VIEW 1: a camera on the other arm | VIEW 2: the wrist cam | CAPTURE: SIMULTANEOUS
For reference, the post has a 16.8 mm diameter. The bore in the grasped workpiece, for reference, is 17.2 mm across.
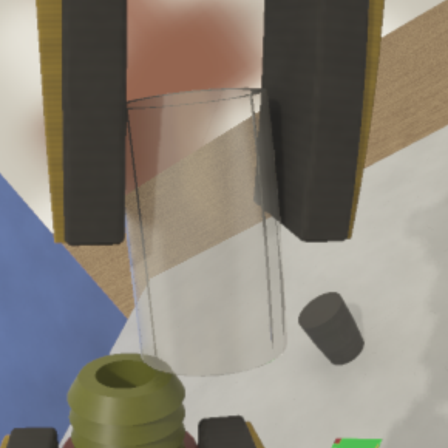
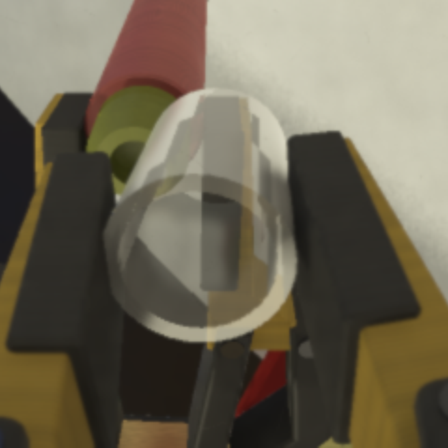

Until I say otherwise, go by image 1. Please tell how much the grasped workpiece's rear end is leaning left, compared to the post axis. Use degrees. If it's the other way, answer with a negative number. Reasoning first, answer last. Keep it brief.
Leading end at (213, 348)
30 mm back along its center line: (193, 136)
If it were straight, that would be at (212, 136)
The difference has a component of 17.8 px left
At about 7.56 px/mm, that's 17.8 / 7.56 = 2.4 mm
Its rear end leans asin(2.4 / 30) = 5° that way, so its leading end points right
Answer: 5
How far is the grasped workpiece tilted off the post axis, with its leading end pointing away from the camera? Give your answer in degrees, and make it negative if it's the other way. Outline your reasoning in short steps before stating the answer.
If it were straight, the grasped workpiece would be seen about 64° from end-on
It's seen about 70° from end-on
Its rear end leans 70 - 64 = 6° farther from the camera, so its leading end points closer to the camera
Answer: -6
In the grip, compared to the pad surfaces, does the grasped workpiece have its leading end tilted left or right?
right
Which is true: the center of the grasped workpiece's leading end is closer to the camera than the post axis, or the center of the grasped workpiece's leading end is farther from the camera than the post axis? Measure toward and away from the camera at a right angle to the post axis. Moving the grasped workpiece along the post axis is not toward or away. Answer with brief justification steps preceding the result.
Image 1: leading end at (213, 348), post at (125, 373)
Image 2: leading end at (217, 153), post at (135, 164)
Let g be the gap along the axis, d the offset away from image 1's camera, and s the offset to the right in image 1
s ≈ 12.6 mm
In image 1 it looks 2.8 mm out along the axis: 0.88 g + 0.47 d - 0.04 s = 2.8
In image 2 it looks -4.3 mm out along the axis: 0.48 g - 0.87 d - 0.11 s = -4.3
Solving: g = 1.5 mm, d = 4.2 mm
Answer: farther
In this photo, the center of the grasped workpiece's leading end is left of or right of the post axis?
right
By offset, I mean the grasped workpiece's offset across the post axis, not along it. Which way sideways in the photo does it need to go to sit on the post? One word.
left
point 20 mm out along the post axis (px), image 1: (117, 233)
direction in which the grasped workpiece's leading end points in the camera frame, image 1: [0.13, 0.97, 0.21]
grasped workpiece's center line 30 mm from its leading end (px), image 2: (201, 241)
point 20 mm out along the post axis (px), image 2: (120, 232)
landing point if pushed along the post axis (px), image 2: (217, 148)
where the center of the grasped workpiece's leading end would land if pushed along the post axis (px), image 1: (213, 358)
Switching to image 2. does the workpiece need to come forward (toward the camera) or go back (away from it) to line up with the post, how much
back, 4.3 mm
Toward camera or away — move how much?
4.3 mm away from the camera.
